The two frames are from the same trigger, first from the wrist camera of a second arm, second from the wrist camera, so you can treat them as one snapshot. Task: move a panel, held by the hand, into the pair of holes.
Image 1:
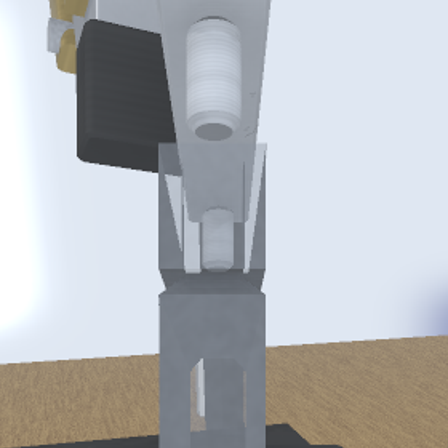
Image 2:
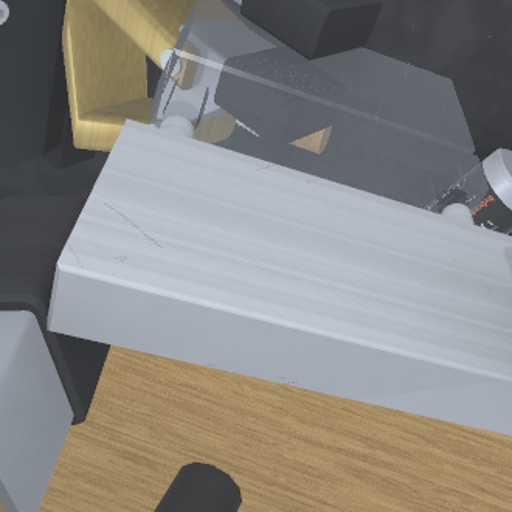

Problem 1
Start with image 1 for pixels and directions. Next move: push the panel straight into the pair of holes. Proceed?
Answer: Yes. It's lined up and straight, so slide it straight in.
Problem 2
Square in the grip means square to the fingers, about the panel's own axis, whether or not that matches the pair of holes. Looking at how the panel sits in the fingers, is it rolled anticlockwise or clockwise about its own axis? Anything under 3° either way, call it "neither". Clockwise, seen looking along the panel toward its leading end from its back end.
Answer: clockwise
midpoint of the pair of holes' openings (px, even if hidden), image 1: [215, 242]
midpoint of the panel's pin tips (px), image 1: [216, 219]
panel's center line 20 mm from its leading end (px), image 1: [216, 16]
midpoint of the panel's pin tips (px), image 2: [323, 172]
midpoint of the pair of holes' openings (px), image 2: [323, 161]
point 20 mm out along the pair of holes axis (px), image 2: [322, 261]
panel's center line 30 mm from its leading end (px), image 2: [323, 350]
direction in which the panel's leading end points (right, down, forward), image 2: [-0.02, -0.60, 0.80]
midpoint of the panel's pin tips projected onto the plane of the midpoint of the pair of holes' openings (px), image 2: [323, 162]
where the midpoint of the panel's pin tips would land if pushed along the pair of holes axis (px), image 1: [216, 242]
